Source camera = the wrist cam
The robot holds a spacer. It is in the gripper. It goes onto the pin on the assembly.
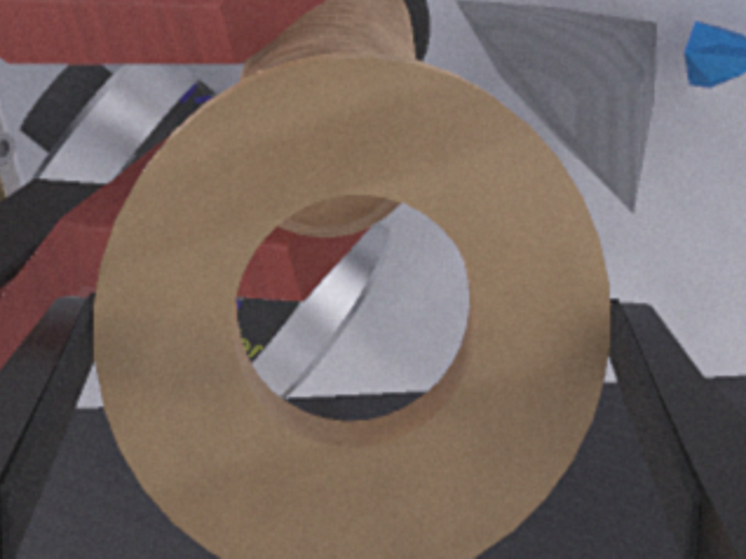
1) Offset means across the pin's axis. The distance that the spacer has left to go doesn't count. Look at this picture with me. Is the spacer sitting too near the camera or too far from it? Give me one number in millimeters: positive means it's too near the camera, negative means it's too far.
-7.6 mm

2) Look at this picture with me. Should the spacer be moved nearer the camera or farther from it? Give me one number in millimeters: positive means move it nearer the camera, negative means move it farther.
+7.6 mm

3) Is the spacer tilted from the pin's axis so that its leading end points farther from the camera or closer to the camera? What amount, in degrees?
Farther, 14 degrees

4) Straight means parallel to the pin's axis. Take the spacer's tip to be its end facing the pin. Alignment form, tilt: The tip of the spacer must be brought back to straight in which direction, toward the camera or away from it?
The tip must be brought back 14° toward the camera.

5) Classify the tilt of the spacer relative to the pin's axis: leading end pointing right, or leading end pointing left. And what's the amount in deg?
Left, 3 degrees

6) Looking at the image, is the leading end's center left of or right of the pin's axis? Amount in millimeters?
Right, 3.0 mm

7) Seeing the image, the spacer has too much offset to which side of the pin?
The right
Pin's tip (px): (324, 153)
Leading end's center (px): (353, 300)
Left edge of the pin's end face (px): (244, 149)
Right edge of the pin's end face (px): (403, 156)
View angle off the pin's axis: 24 degrees
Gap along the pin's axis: 10.1 mm
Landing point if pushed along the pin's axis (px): (354, 236)
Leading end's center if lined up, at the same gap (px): (319, 208)
